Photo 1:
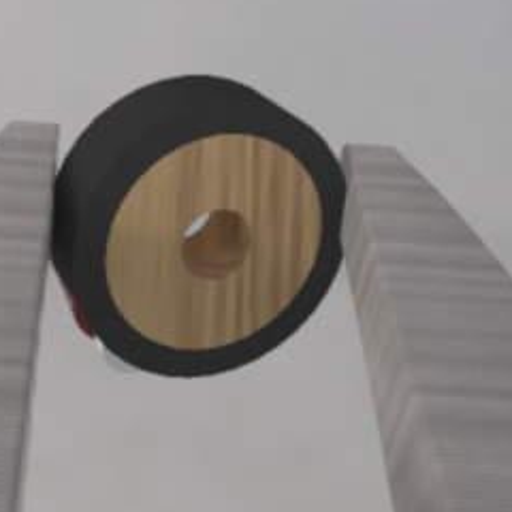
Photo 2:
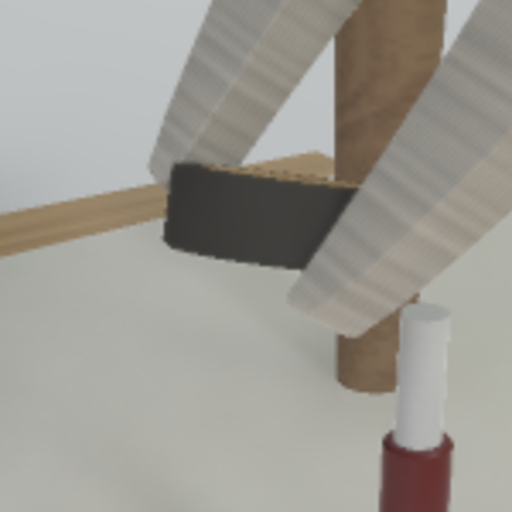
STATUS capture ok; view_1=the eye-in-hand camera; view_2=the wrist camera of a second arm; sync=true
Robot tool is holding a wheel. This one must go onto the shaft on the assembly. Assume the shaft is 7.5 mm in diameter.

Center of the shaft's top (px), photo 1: (128,347)
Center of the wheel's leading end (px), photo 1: (179,206)
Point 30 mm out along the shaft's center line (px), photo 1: (170,424)
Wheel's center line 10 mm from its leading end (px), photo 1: (210,238)
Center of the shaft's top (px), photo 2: (425,312)
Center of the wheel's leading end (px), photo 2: (289,259)
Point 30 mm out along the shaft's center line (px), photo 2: (435,125)
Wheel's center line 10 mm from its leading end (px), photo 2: (298,191)
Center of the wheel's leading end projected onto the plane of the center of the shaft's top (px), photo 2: (287,331)
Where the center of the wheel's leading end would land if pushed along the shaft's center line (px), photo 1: (163,193)
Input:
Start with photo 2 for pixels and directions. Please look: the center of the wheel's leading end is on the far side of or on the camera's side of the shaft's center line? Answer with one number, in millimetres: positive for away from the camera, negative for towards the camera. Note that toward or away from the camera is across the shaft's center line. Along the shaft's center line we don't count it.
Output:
-9.1
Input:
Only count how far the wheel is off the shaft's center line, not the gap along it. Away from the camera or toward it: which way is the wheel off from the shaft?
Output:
toward
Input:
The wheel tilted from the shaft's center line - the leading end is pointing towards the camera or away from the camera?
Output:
Towards
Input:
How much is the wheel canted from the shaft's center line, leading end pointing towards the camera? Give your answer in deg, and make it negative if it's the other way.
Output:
17
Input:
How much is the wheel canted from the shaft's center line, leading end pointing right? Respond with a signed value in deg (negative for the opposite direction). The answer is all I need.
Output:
-5
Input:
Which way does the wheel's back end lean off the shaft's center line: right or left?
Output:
Right
